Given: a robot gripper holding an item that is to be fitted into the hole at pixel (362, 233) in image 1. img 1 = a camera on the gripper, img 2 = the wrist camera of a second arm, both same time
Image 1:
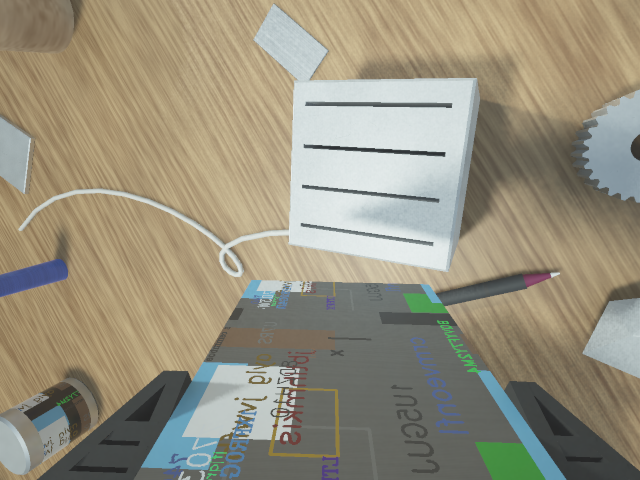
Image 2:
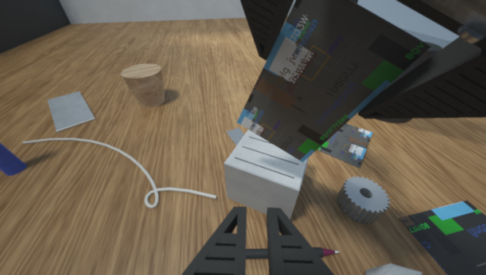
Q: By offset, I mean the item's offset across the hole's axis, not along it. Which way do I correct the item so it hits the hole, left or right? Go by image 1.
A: left

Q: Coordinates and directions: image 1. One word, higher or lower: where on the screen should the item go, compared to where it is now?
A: higher

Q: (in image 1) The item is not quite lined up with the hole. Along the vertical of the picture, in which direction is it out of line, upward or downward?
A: Downward

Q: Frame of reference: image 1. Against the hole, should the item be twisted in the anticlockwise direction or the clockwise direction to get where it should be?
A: clockwise

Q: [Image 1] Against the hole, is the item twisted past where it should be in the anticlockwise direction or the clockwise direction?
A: anticlockwise

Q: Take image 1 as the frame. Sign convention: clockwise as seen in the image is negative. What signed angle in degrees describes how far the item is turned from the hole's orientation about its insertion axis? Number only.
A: 2

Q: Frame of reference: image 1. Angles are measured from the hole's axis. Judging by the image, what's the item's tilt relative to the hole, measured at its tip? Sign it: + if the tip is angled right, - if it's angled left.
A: -22°

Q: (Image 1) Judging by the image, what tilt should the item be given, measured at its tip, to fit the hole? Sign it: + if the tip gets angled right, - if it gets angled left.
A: 22°
